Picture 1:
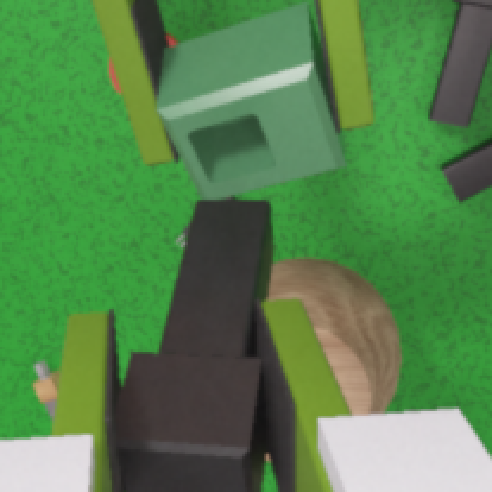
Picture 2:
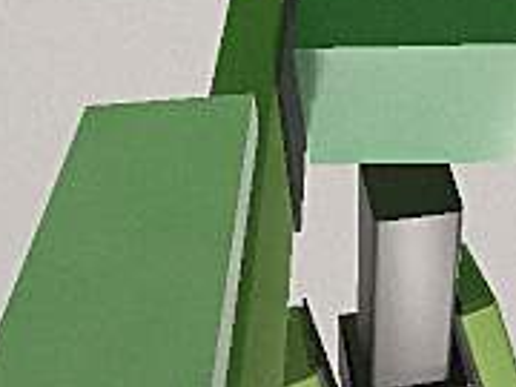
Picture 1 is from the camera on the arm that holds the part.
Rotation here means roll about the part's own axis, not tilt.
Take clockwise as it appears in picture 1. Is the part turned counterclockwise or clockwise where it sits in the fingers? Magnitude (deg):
5 deg counterclockwise
